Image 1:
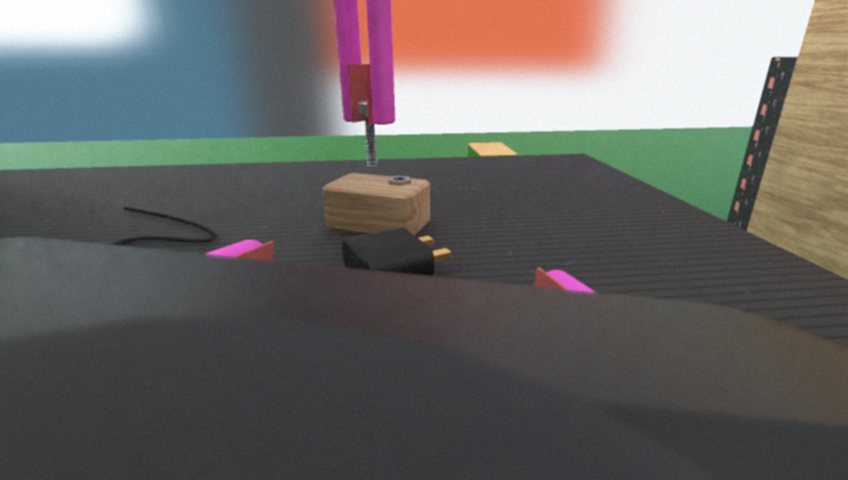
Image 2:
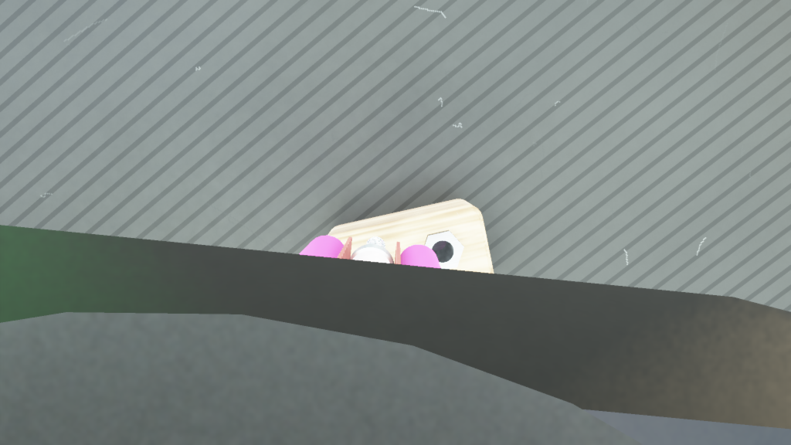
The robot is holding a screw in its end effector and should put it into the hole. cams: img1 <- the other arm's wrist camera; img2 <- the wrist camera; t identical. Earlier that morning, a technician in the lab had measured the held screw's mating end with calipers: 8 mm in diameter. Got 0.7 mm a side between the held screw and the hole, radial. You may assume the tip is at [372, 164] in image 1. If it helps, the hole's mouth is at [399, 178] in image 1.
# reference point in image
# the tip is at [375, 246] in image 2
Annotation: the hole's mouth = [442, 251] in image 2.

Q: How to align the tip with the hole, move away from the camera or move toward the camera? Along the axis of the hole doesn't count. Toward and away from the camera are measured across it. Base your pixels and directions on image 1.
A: toward
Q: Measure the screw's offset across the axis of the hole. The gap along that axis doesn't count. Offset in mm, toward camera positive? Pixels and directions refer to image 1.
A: -19.8 mm
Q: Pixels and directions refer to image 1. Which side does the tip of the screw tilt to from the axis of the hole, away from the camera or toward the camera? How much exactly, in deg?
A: toward, 1°
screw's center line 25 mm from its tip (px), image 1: [370, 131]
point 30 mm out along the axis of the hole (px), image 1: [398, 137]
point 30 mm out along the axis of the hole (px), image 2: [451, 267]
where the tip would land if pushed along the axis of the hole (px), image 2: [376, 243]
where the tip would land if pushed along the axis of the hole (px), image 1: [372, 172]
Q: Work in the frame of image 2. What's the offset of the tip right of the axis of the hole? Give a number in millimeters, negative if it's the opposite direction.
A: -27.7
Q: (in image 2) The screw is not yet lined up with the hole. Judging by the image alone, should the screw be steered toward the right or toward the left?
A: Toward the right
